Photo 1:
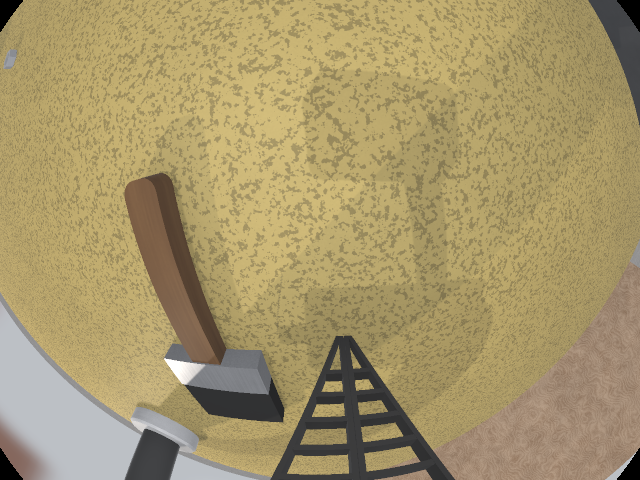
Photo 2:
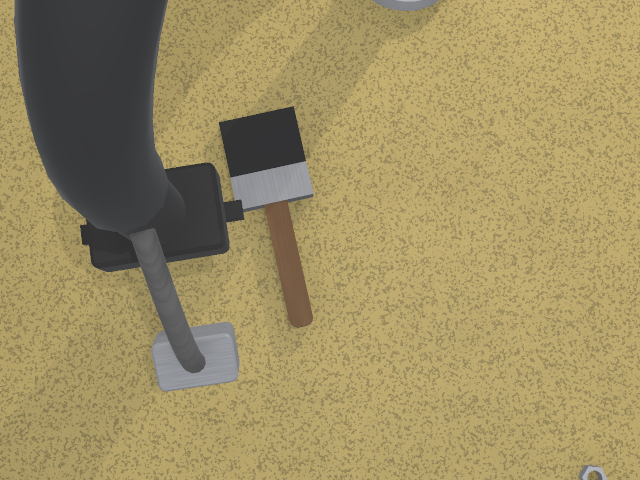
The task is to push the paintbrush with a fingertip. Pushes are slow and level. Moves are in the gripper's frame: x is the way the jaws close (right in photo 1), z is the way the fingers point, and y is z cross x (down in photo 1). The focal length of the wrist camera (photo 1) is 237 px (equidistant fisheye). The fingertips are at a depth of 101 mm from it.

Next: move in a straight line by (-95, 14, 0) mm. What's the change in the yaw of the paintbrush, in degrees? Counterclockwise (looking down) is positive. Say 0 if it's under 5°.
28

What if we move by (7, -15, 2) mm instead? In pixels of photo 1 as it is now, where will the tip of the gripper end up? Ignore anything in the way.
(361, 311)
